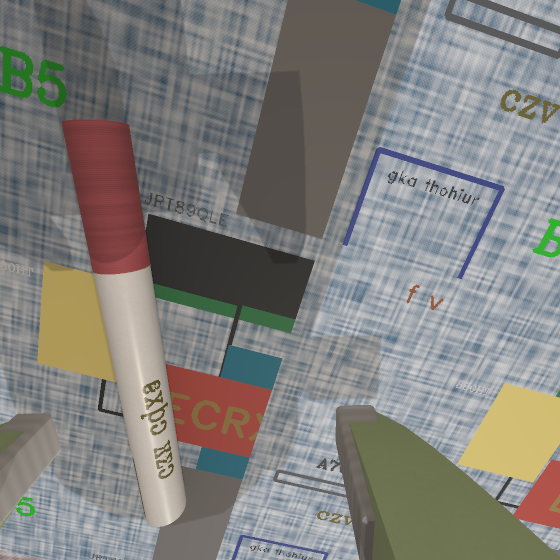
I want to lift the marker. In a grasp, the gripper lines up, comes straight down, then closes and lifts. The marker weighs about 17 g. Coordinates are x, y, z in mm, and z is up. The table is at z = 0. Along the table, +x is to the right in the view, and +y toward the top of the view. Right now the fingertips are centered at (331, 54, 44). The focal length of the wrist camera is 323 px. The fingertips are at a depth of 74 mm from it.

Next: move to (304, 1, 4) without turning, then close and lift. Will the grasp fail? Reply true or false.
false
